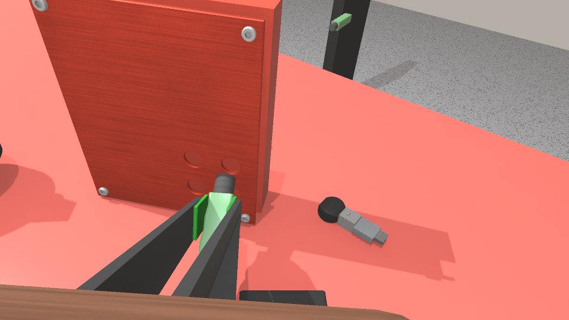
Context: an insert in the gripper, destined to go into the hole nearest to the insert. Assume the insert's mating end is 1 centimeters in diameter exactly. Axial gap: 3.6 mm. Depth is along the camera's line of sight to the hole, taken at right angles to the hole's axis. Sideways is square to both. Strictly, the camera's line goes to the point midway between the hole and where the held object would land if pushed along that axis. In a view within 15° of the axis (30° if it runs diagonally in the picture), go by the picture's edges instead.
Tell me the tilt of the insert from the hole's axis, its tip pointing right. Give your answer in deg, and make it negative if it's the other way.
-14
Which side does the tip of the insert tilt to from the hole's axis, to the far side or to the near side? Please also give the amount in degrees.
near side, 17°
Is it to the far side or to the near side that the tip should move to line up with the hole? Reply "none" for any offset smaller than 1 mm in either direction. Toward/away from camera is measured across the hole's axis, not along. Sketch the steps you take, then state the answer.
Tip at [225, 177], hole at [230, 166]
Gap along the axis ≈ 3.6 mm
Pushed straight in, it lands at [227, 173]
Its miss has a component of 7.9 px to the far side
Scale that way ≈ 1.41 px/mm
Offset = 7.9 / 1.41 = 5.6 mm
So: near side
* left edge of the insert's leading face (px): [216, 176]
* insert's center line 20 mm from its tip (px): [219, 214]
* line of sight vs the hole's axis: 43°
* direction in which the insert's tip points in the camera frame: [0.06, -0.85, 0.52]
